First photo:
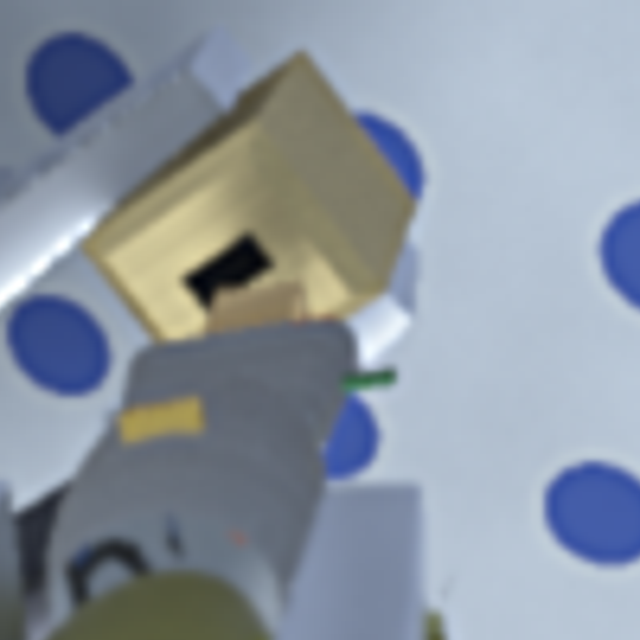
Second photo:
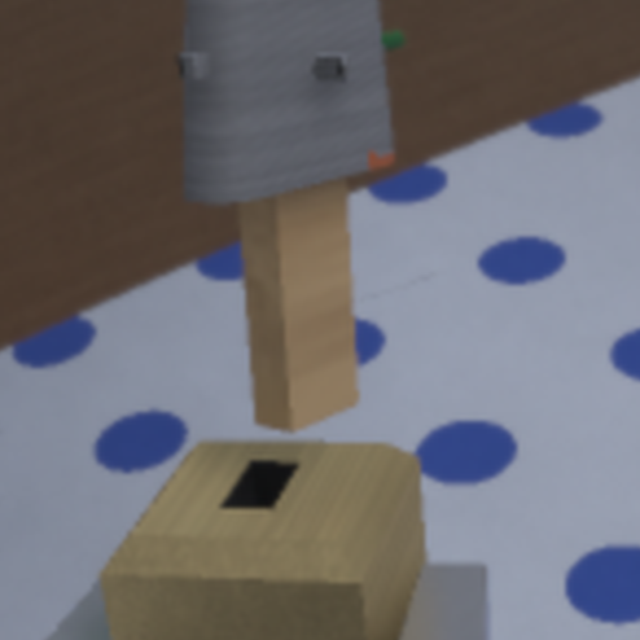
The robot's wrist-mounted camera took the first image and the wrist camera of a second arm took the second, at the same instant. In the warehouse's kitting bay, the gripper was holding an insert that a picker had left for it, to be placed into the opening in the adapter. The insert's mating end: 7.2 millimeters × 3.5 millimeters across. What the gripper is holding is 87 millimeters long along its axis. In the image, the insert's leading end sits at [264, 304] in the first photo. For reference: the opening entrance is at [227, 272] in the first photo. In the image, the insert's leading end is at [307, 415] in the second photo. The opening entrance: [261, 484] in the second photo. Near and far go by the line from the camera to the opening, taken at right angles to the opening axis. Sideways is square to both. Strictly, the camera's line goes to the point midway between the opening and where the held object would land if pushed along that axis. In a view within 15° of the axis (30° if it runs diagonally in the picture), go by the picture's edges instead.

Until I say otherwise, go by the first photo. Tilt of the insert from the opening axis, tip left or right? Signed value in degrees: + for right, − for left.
-2
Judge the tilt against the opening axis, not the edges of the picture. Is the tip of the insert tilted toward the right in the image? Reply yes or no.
no
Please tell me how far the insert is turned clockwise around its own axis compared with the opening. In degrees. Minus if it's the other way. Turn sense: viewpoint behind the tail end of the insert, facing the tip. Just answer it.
26
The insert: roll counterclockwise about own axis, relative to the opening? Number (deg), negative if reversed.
-26
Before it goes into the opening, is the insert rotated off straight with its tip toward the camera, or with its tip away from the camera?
It's rotated with its tip away from the camera.
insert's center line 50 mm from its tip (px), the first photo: [190, 532]
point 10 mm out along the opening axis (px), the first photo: [205, 312]
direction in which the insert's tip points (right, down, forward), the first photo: [-0.04, -0.36, 0.93]
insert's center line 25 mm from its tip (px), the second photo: [286, 58]
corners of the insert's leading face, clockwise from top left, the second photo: [255, 426], [322, 397], [359, 404], [292, 434]
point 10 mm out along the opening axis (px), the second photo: [245, 351]
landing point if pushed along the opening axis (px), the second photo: [313, 470]
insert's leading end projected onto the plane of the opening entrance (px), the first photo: [273, 287]
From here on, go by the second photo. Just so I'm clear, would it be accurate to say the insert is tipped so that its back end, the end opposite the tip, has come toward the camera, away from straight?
No
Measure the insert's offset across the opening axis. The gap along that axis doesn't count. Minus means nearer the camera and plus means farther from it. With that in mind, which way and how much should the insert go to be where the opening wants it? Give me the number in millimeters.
-1.2 mm
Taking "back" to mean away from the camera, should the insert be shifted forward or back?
forward
